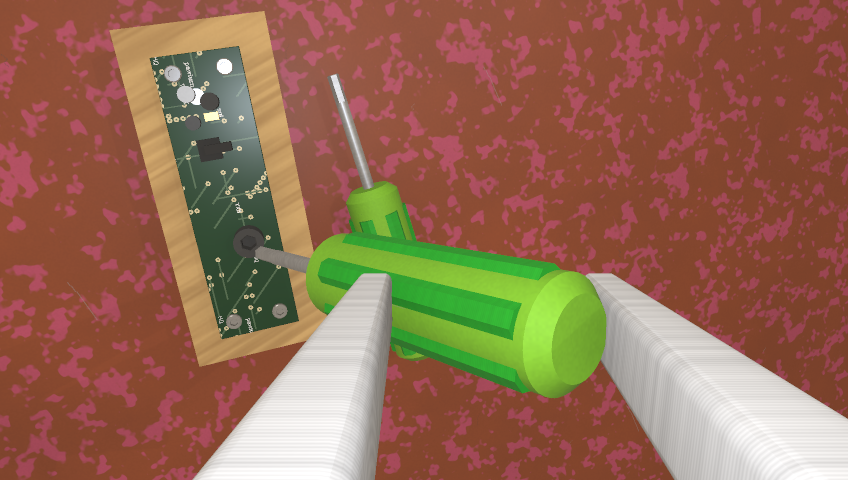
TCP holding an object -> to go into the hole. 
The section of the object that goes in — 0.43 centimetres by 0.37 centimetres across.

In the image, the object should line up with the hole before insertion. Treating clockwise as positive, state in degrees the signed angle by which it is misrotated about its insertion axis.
+9°
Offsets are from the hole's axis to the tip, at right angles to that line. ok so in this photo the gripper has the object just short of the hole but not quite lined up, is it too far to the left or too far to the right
too far to the right
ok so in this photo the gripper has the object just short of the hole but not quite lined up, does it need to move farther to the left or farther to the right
farther to the left
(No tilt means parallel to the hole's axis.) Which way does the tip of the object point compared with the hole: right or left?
Left
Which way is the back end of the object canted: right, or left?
It's canted right.
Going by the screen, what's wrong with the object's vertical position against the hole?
It's low
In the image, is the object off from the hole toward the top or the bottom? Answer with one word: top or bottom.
bottom
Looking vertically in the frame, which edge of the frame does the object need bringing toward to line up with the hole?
The top edge
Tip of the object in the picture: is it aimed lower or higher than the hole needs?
lower
